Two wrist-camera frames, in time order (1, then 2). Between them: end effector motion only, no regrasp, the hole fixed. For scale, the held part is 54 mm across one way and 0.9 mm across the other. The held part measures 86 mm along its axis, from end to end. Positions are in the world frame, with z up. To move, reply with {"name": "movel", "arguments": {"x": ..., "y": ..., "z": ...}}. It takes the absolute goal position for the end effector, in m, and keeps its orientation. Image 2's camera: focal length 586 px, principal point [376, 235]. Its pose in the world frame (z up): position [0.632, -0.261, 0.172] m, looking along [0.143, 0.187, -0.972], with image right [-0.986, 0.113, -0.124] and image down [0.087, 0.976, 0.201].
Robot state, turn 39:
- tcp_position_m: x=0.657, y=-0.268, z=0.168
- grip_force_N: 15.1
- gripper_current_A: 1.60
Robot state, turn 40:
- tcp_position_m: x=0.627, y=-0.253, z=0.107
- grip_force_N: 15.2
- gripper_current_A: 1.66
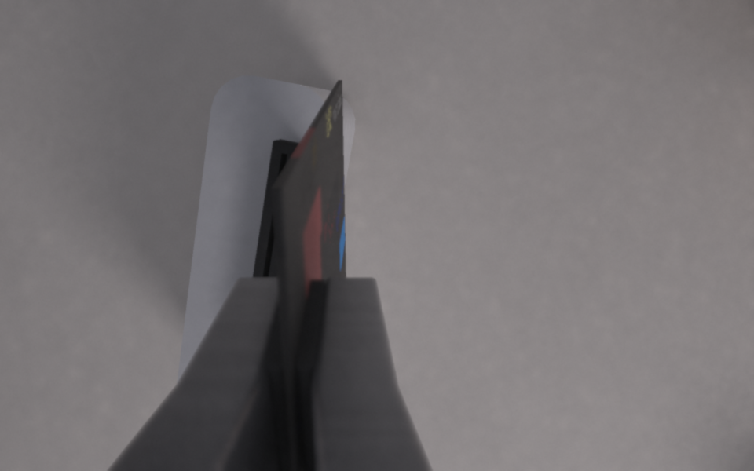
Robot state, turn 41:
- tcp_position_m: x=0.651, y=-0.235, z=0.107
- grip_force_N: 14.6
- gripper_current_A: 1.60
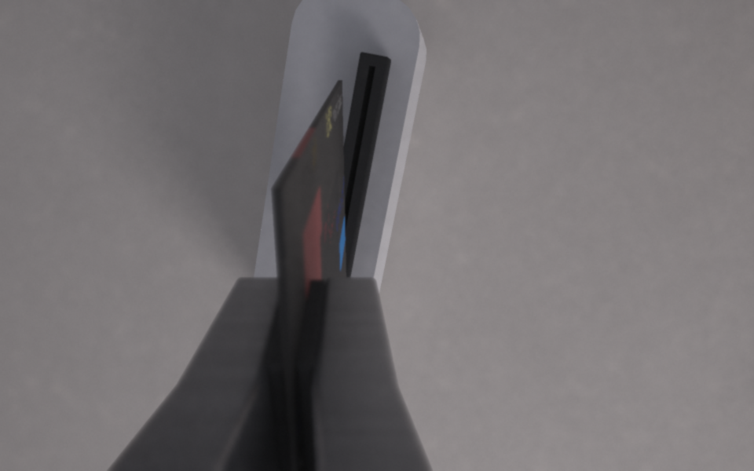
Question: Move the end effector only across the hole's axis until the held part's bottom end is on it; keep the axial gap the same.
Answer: {"name": "movel", "arguments": {"x": 0.650, "y": -0.238, "z": 0.107}}
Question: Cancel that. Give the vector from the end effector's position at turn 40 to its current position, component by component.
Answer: x=0.024, y=0.018, z=0.000
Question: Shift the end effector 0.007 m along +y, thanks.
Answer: {"name": "movel", "arguments": {"x": 0.651, "y": -0.228, "z": 0.107}}
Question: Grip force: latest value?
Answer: 14.6 N
